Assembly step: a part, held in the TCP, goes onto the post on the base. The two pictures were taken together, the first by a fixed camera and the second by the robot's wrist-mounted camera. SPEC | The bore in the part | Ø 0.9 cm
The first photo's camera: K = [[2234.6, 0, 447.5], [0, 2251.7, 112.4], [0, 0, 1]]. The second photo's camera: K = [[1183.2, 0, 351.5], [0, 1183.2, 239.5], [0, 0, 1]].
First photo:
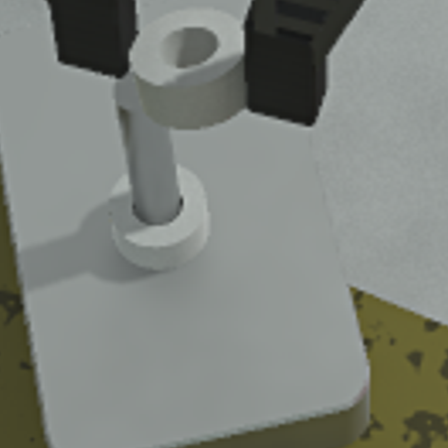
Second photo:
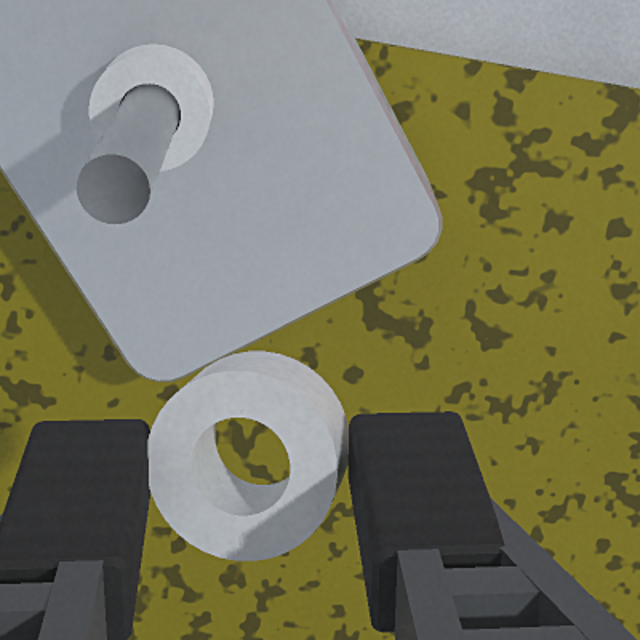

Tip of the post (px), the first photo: (138, 90)
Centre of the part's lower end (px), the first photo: (198, 91)
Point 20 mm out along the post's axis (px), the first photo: (127, 20)
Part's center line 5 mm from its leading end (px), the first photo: (192, 65)
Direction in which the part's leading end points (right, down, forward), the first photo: [0.10, 0.73, 0.68]
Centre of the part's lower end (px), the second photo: (260, 439)
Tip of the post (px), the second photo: (113, 189)
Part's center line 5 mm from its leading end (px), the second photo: (249, 454)
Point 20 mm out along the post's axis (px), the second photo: (85, 248)
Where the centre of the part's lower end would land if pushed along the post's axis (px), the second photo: (266, 315)
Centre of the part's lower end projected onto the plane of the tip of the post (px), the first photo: (211, 194)
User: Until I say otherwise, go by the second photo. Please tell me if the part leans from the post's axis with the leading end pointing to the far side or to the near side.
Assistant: Far side
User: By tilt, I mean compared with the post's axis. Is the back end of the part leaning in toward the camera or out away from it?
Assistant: toward
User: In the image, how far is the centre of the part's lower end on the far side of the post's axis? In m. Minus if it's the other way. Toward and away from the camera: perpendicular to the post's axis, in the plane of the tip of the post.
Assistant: 0.0112
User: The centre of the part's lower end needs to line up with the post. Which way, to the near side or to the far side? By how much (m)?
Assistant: 0.0112 m to the near side
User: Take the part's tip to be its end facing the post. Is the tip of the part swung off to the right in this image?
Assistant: Yes.
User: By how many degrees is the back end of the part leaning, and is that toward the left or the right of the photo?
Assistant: 13°, toward the left.
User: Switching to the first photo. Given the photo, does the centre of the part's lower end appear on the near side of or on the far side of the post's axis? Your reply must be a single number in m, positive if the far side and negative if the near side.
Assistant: -0.0217
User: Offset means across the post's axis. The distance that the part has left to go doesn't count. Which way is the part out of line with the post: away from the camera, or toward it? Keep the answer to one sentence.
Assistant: It is out of line toward the camera.
